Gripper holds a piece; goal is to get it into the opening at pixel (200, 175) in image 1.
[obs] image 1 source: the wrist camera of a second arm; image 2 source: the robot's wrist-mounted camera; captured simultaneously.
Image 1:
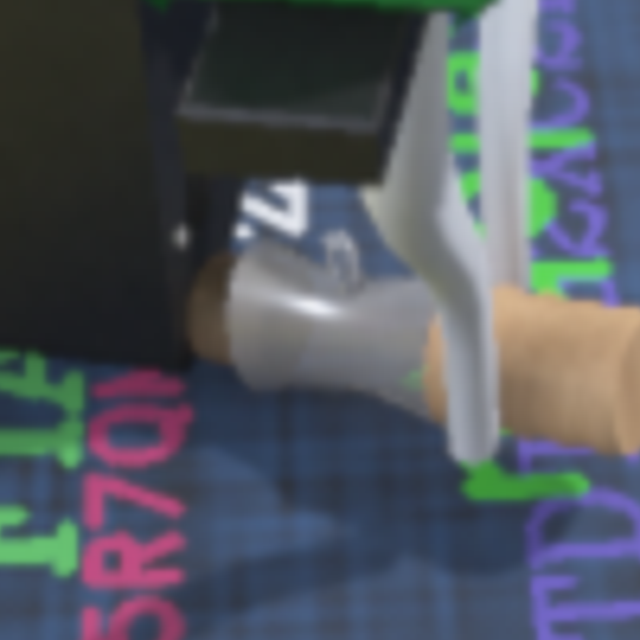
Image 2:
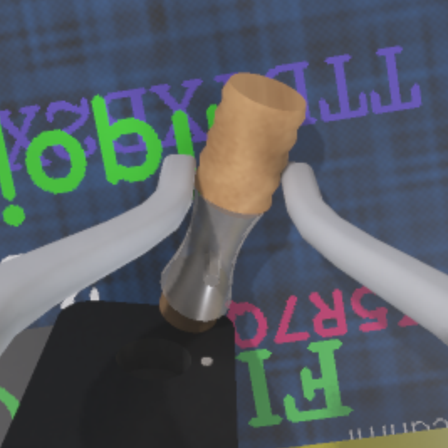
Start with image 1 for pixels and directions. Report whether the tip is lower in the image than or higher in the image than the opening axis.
lower
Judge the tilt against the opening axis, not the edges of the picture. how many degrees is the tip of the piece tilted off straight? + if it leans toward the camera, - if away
-17°
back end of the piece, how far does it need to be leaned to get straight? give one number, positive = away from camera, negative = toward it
+17°
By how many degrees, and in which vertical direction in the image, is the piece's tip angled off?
3° up
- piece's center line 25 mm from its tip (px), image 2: (224, 209)
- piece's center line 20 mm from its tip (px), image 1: (376, 336)
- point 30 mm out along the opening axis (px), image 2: (162, 201)
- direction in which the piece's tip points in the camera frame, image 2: [-0.29, 0.90, 0.34]
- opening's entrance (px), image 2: (154, 358)
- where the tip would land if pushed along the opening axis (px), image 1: (198, 303)
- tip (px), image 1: (215, 305)
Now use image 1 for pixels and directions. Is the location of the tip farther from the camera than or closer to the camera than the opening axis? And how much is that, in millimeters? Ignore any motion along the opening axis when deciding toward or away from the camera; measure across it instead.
6.7 mm farther
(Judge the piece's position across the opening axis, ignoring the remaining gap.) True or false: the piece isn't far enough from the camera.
False
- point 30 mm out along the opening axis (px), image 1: (476, 207)
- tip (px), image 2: (187, 311)
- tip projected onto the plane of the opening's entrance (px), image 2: (186, 320)
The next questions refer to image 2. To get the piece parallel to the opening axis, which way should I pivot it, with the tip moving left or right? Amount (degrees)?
14 deg right
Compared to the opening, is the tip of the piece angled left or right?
Left.
